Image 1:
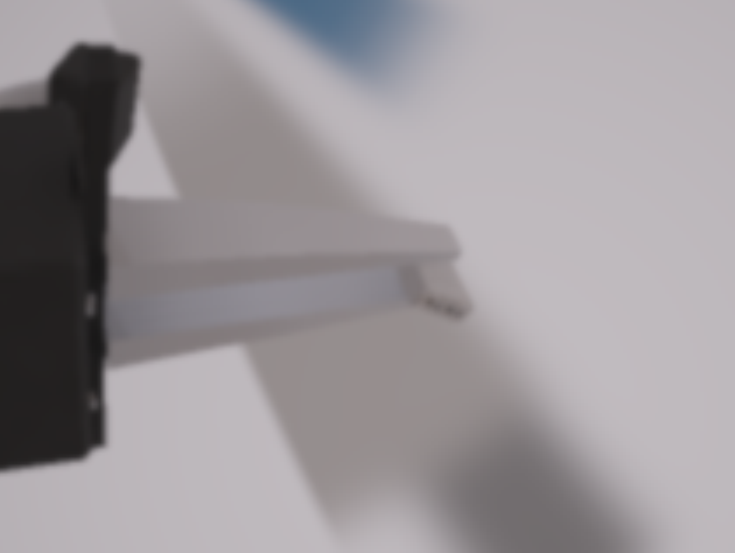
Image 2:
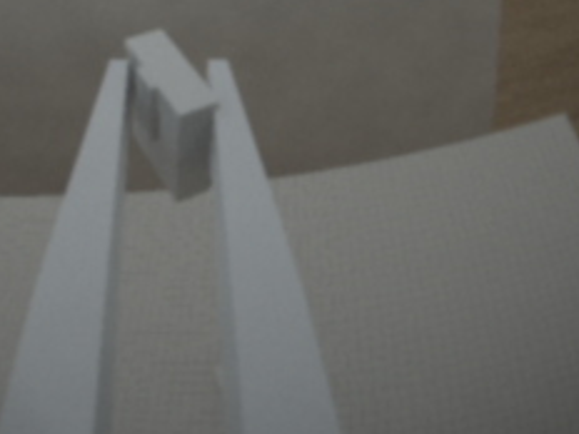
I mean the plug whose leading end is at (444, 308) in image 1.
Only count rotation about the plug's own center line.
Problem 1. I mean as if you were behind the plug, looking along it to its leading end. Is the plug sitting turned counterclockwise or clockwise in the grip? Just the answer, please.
counterclockwise

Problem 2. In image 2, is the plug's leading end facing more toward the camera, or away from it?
away

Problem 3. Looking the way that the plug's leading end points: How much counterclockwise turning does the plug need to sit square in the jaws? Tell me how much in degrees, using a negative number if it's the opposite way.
-26.1

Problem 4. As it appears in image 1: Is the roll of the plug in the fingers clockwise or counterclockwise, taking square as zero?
clockwise
